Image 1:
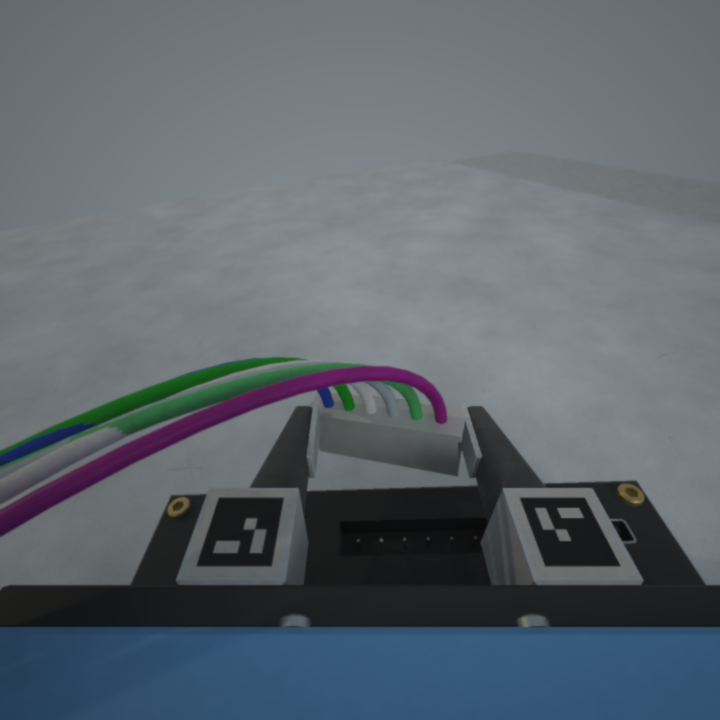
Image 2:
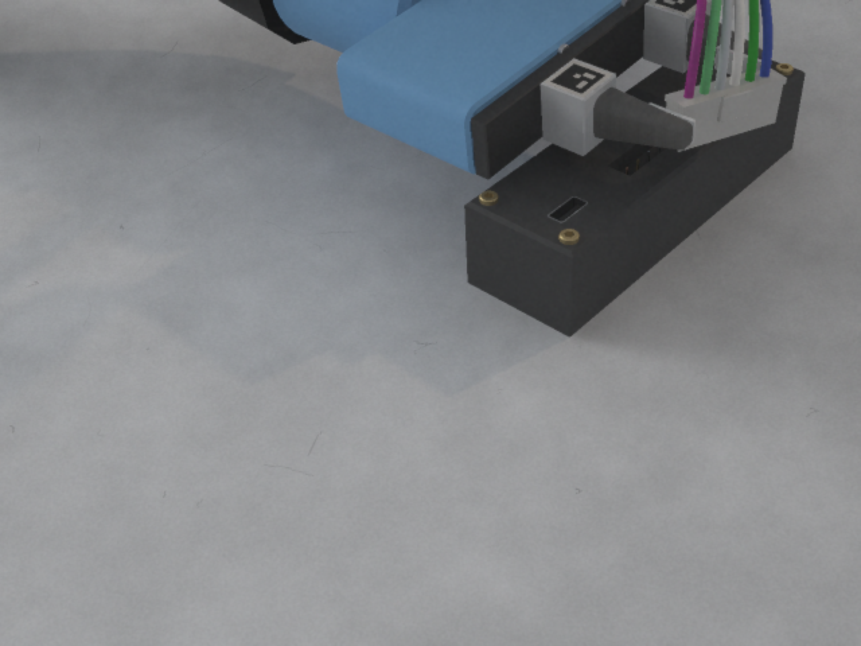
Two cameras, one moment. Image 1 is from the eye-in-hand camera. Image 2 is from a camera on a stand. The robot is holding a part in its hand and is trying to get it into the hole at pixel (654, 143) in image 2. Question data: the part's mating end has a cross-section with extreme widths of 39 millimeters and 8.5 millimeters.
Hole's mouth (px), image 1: (416, 536)
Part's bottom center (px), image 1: (388, 451)
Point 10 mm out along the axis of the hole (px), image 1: (417, 515)
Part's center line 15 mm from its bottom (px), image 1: (382, 414)
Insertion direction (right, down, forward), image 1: [0.07, 0.79, 0.61]
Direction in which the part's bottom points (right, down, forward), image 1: [0.15, 0.79, 0.60]
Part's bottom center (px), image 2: (718, 131)
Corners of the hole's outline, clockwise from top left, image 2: (607, 165), (677, 113), (699, 122), (630, 175)
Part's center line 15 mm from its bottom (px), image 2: (726, 88)
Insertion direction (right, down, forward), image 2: [0.05, 0.74, 0.67]
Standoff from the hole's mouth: 0.009 m
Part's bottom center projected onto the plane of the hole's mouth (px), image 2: (715, 156)
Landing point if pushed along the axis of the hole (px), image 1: (389, 471)
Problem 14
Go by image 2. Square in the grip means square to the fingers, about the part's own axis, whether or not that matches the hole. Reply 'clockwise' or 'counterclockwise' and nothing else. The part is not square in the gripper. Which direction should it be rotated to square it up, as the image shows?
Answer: counterclockwise
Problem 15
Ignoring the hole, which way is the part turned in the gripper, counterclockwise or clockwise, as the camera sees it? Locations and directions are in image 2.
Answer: It's turned clockwise in the gripper.
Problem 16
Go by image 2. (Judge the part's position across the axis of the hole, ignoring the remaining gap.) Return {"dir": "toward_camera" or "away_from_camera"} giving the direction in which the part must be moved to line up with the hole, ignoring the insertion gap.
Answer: {"dir": "away_from_camera"}
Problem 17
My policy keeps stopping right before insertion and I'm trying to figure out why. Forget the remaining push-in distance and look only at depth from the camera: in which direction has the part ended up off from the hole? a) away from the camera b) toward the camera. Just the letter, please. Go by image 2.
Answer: b
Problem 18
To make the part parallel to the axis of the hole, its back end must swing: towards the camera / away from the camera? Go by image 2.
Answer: Towards
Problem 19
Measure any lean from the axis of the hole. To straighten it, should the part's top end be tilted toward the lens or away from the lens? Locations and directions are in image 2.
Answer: Toward the lens, 4 degrees.
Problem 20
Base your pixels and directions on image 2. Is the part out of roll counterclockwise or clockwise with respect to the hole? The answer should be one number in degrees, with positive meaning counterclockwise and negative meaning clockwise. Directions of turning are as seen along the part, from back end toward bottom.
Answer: -18
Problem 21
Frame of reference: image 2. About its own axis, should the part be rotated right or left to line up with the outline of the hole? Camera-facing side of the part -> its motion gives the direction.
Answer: Right
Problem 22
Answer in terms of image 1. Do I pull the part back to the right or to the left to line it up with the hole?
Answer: right
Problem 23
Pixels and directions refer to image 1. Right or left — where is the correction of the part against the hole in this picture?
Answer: Right
